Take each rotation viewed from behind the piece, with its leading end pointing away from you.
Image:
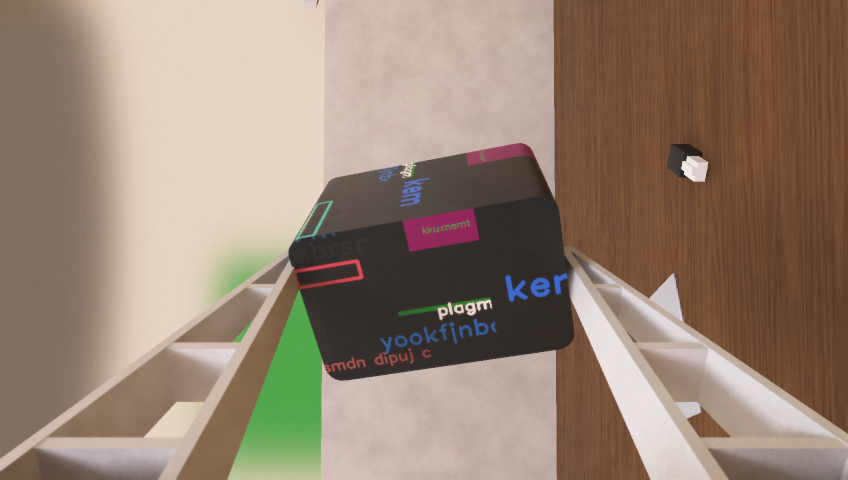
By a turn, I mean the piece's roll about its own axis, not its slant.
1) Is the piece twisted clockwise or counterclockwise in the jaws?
counterclockwise
